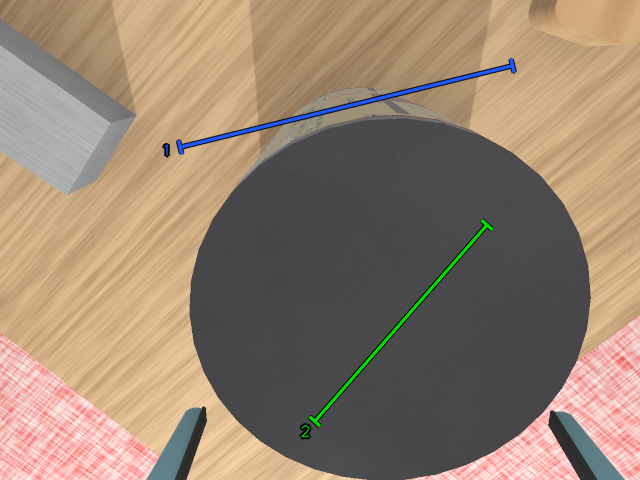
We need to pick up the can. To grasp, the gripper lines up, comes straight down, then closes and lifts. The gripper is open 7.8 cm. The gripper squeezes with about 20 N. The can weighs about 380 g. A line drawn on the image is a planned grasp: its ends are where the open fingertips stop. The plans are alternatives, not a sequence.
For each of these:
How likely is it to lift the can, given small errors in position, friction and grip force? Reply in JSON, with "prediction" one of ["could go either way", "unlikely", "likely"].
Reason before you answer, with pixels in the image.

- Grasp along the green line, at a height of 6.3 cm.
Open fingertips: [314, 421] and [486, 224]
Way in: a finger hits the can at [552, 291].
Answer: {"prediction": "unlikely"}

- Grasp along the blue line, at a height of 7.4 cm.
Open fingertips: [180, 147] and [512, 65]
Way in: clear.
The fingers overlap it by 3.6 cm from their tips.
They meet a corner or a slope.
That's too steep for friction to hold.
Answer: {"prediction": "unlikely"}
